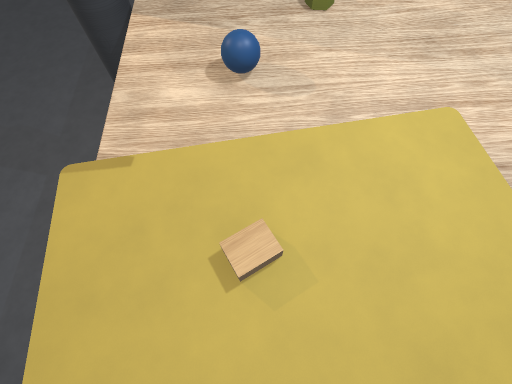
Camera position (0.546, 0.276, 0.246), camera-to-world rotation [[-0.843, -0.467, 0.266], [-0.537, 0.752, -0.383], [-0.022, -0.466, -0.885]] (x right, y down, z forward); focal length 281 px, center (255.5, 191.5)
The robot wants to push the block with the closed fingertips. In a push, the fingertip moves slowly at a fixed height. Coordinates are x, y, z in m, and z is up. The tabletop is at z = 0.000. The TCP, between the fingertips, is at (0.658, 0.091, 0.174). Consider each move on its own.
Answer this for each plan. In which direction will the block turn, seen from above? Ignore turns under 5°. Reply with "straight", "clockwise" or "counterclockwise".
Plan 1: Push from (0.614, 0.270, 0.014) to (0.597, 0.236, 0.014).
straight
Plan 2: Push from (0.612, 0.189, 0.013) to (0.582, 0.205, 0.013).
clockwise
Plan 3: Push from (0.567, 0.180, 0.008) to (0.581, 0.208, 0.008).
straight
